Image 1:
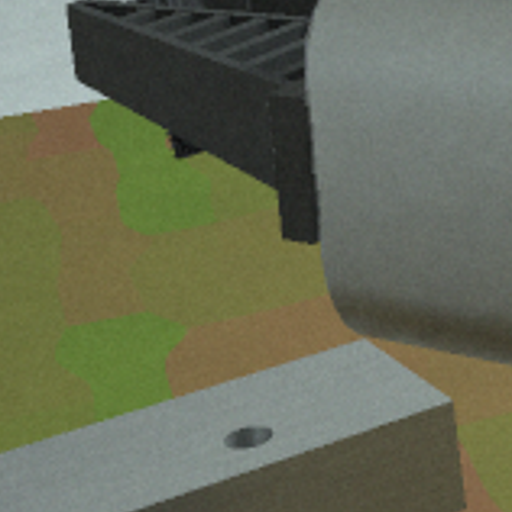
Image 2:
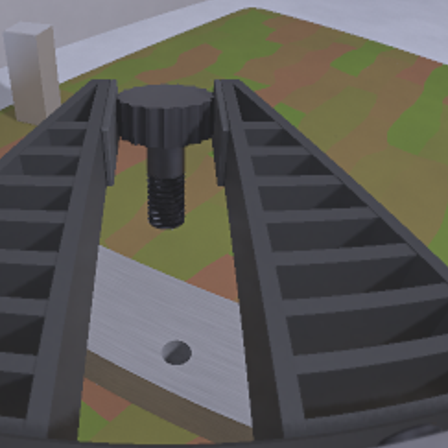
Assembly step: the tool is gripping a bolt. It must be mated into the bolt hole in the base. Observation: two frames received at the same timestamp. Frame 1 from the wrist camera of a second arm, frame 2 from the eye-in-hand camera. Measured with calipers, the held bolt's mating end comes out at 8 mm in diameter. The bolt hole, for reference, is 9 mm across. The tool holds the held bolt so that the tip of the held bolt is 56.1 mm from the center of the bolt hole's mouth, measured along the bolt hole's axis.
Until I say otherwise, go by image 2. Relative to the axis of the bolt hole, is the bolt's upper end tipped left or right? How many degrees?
0.7° left
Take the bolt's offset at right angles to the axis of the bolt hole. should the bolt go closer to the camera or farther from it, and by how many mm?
farther from the camera, 1.8 mm
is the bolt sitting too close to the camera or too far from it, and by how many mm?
too close to the camera, 1.8 mm
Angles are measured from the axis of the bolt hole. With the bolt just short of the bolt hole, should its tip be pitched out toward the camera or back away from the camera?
Back away from the camera
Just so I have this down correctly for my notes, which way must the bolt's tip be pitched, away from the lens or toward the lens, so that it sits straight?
Away
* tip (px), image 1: [196, 151]
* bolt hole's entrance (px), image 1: [248, 437]
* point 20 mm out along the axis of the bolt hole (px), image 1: [231, 337]
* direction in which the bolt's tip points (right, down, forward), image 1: [0.29, 0.94, 0.19]
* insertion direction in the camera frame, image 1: [0.08, 0.95, 0.30]
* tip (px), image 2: [166, 221]
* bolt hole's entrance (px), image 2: [176, 352]
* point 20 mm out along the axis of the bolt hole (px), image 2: [177, 314]
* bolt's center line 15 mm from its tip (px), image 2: [165, 155]
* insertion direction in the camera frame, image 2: [0.00, 0.86, 0.51]
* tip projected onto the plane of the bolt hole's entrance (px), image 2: [166, 357]
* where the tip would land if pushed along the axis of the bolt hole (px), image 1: [245, 446]
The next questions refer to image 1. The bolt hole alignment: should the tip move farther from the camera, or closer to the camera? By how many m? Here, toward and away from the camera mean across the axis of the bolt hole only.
0.0034 m farther
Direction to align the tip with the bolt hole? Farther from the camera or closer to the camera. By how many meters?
0.0034 m farther
